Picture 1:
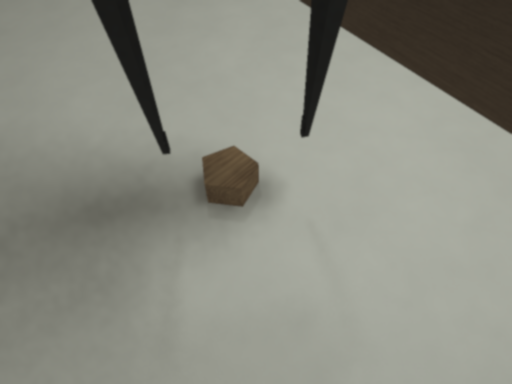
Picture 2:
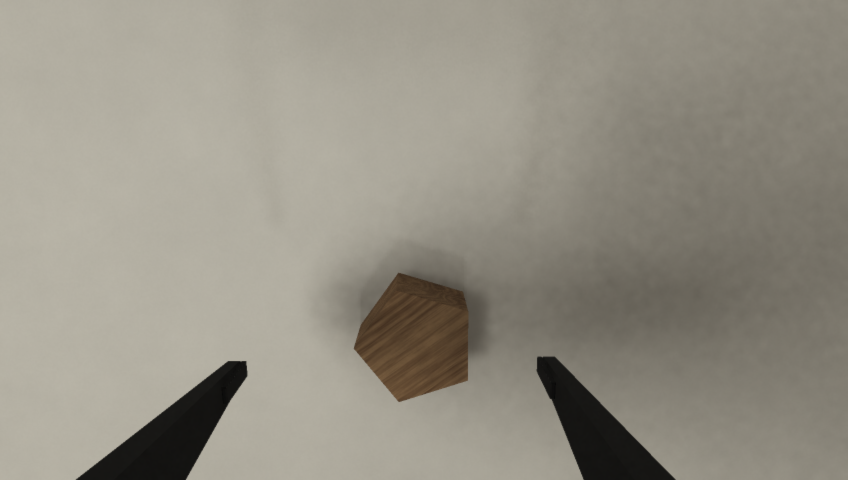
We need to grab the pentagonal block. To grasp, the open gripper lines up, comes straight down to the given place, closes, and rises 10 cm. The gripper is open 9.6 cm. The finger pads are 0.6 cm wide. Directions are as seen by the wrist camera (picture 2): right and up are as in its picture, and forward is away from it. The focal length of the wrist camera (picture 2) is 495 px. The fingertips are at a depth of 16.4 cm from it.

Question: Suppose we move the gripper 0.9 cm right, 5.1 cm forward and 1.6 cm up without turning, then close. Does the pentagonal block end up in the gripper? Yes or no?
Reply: Yes
